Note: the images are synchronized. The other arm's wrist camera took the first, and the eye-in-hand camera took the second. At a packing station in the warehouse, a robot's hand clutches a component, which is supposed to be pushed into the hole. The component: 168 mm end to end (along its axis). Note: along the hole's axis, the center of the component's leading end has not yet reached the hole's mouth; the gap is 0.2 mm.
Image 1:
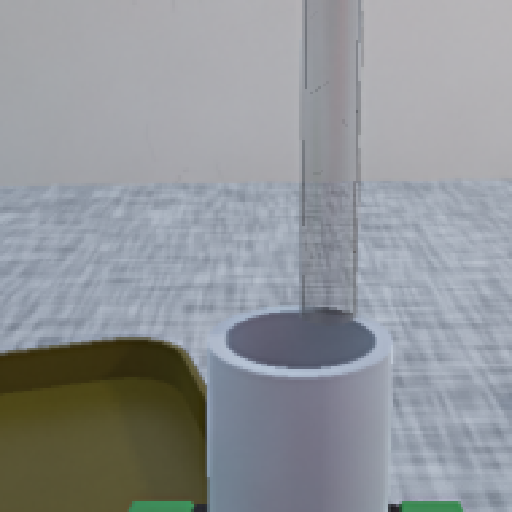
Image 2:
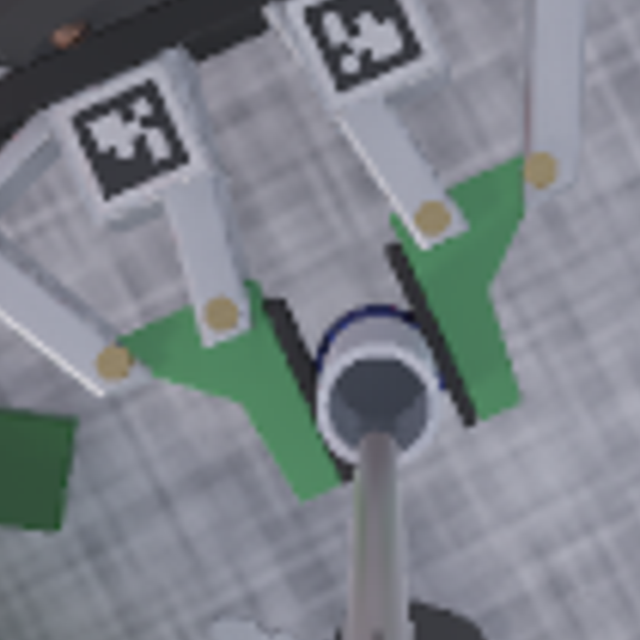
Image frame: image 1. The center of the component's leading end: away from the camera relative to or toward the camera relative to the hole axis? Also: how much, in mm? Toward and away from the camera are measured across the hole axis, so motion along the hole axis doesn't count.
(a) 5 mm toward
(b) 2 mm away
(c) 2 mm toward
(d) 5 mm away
d
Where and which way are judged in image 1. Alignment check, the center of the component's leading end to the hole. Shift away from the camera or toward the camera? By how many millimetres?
Toward, 5 mm
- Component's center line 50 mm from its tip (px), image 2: (377, 545)
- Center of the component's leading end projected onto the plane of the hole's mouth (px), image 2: (377, 452)
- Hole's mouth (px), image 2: (378, 406)
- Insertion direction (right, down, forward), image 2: [0.02, -0.02, 1.00]
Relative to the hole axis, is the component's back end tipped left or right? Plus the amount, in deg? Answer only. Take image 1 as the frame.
0°
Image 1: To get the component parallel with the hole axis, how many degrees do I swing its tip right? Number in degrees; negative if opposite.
0
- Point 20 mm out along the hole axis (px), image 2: (378, 433)
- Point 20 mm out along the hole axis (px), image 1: (303, 86)
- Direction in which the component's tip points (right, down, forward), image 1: [-0.01, 0.99, 0.15]
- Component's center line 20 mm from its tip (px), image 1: (331, 78)
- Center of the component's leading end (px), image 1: (327, 314)
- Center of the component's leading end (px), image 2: (377, 452)
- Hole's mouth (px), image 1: (300, 337)
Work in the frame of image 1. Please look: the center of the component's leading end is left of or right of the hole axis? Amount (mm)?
Right, 2 mm
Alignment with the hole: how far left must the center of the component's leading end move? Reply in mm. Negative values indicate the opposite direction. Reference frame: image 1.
+2
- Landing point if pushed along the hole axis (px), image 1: (327, 316)
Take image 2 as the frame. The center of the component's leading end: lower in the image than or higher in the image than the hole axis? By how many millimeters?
Lower, 5 mm
